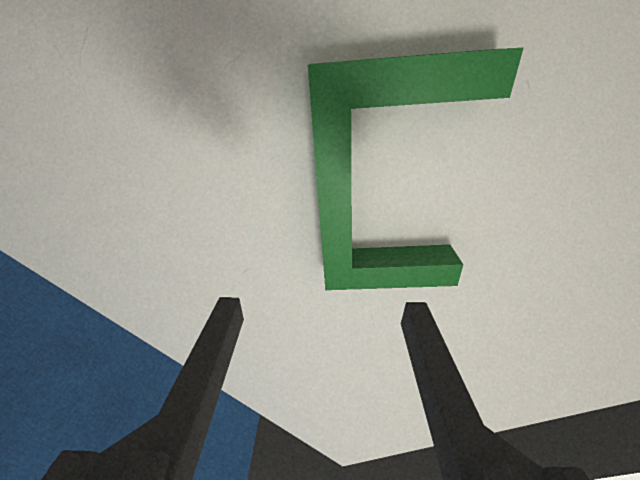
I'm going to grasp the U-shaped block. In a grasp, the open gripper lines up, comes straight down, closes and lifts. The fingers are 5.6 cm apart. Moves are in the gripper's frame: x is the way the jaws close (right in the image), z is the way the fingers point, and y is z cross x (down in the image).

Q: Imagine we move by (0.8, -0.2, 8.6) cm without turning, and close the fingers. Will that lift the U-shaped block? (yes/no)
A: yes

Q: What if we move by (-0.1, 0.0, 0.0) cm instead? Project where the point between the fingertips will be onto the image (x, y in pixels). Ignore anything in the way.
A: (318, 311)

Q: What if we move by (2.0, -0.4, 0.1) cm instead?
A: (381, 302)

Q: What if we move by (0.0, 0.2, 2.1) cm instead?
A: (322, 275)

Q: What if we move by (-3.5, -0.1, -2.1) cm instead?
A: (198, 364)

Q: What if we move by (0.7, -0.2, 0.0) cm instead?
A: (342, 307)

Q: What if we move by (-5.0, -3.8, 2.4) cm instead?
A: (180, 179)

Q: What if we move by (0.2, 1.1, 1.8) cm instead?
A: (326, 297)

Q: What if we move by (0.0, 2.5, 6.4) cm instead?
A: (323, 256)
